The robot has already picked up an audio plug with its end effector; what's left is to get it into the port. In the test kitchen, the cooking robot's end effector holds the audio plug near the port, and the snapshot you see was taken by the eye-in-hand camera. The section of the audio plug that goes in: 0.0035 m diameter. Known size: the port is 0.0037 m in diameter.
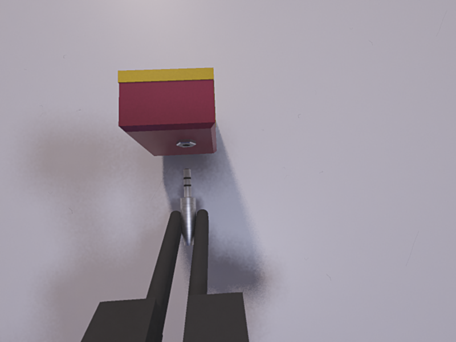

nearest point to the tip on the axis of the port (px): [187, 168]
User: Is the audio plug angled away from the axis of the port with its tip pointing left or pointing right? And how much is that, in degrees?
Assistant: 0°
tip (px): [187, 168]
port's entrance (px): [186, 145]
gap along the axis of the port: 11.7 mm
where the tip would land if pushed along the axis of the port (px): [186, 145]
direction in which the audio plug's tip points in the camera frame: [-0.06, -0.99, 0.15]
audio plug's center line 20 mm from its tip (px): [188, 210]
